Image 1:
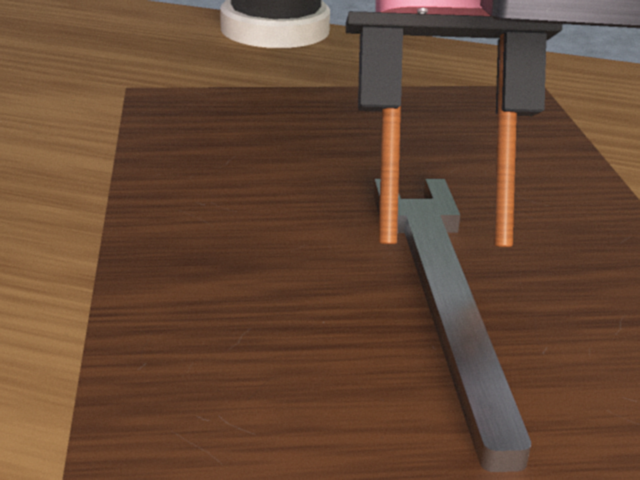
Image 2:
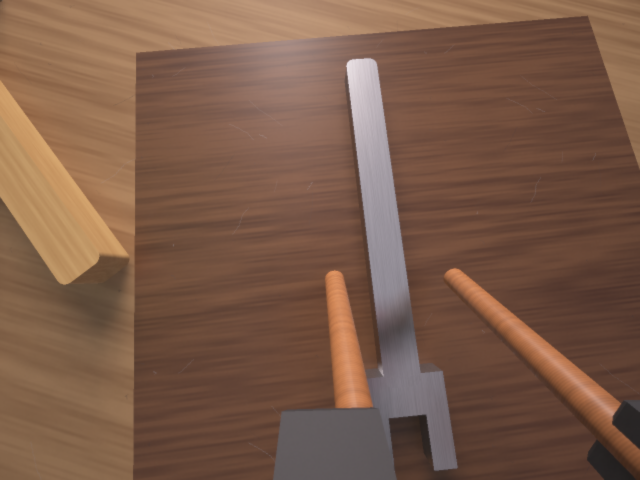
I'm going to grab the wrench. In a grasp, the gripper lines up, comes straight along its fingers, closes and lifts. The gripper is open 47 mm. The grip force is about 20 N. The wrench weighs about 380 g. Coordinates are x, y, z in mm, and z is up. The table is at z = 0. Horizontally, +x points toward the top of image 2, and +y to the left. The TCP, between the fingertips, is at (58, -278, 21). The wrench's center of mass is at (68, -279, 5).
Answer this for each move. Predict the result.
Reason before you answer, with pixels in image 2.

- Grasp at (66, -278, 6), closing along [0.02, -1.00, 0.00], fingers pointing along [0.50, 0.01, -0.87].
Open fingertips: (340, 262) and (426, 260)
Their height above the table: 6 mm
Way in: clear.
The fingers overlap it by 8 mm from their tips.
Width at the pads: 17 mm
Once gripped, the pads press on it head-on.
Weight: about 380 g
Center of mass: (383, 258)
The pads can hold that.
Answer: It's held firmly, and lifts cleanly.
